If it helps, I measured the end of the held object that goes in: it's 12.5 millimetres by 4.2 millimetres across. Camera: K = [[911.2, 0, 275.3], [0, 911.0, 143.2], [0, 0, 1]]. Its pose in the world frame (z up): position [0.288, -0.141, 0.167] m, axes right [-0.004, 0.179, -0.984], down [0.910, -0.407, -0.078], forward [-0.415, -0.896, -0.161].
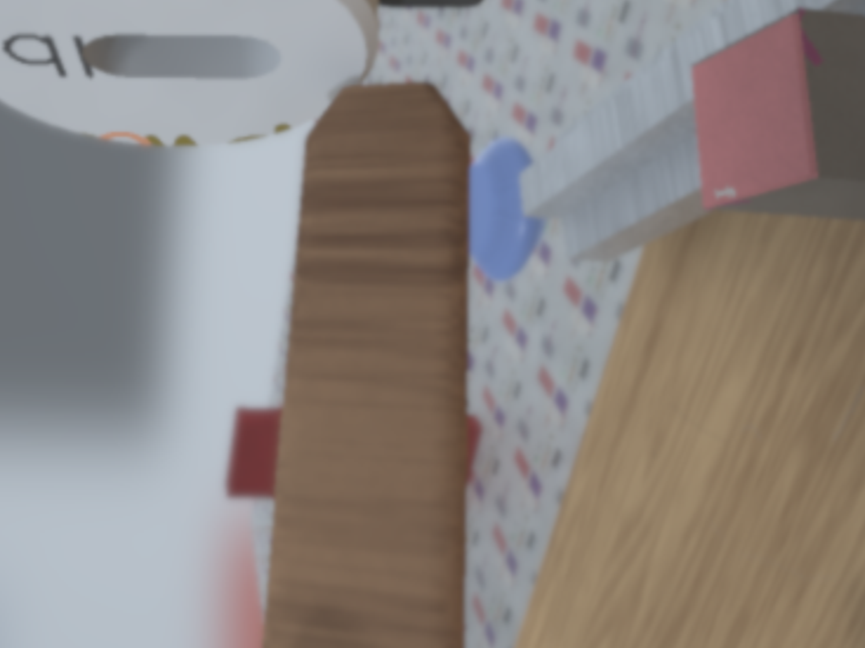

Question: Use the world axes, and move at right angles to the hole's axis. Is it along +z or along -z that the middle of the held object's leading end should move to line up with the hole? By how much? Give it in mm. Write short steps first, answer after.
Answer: Move right ≈ -15.6 mm, along [0.00, 0.19, -0.98]
Move farther from the camera ≈ -2.9 mm, along [0.00, -0.98, -0.19]
z: -15.6 × -0.98 + -2.9 × -0.19 = 15.8 mm
Answer: 15.8 mm +z
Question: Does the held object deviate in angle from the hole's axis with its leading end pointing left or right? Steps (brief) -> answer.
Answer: Leading end at (388, 90)
30 mm back along its center line: (367, 510)
If it were straight, that would be at (411, 512)
The difference has a component of 41.9 px left
At about 15.74 px/mm, that's 41.9 / 15.74 = 2.7 mm
Its rear end leans asin(2.7 / 30) = 5° that way, so its leading end points right
Answer: right
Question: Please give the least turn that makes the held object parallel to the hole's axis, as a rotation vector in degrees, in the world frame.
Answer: [0, 5, 3]
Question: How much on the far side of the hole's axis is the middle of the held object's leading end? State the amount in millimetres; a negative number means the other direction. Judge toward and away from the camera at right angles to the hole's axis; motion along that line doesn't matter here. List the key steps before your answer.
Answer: Leading end at (388, 90), hole at (182, 57)
Gap along the axis ≈ 1.3 mm
Pushed straight in, it lands at (387, 75)
Its miss has a component of 18.7 px farther from the camera
Scale that way ≈ 6.48 px/mm
Offset = 18.7 / 6.48 = 2.9 mm
Answer: 2.9
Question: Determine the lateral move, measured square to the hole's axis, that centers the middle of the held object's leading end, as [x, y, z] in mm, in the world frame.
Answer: [0.0, -0.1, 15.8]
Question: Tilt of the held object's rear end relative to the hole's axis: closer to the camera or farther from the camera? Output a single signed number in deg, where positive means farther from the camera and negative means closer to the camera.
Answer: 2
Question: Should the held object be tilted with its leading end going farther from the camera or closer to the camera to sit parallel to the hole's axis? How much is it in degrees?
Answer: 2° farther
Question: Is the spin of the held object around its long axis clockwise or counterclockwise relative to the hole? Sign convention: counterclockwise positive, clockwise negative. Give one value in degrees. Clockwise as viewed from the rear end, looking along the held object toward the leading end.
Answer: 19
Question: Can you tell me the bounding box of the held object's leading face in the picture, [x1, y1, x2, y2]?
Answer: [341, 81, 437, 98]
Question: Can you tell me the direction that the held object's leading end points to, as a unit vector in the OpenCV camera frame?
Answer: [0.09, -0.92, 0.37]
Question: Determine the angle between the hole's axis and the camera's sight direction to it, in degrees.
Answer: 60
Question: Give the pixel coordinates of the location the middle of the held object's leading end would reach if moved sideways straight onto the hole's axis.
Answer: (181, 72)
